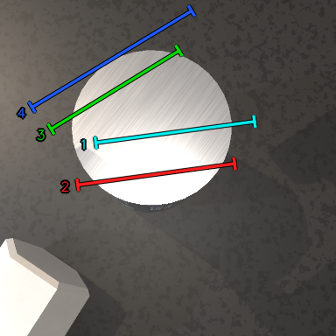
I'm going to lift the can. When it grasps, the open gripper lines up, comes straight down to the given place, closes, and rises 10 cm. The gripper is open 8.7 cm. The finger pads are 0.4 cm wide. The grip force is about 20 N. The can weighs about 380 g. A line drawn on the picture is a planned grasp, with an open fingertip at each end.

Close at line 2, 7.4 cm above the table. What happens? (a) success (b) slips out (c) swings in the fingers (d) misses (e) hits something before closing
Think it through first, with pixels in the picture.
Open fingertips: (77, 184) and (234, 163)
Way in: clear.
The fingers overlap it by 3.6 cm from their tips.
Width at the pads: 6.5 cm
Once gripped, the pads press on it about 20° from head-on.
Weight: about 380 g
Center of mass: (151, 148), 1.9 cm horizontally from the middle of where it's gripped
The pads can hold that.
Answer: a
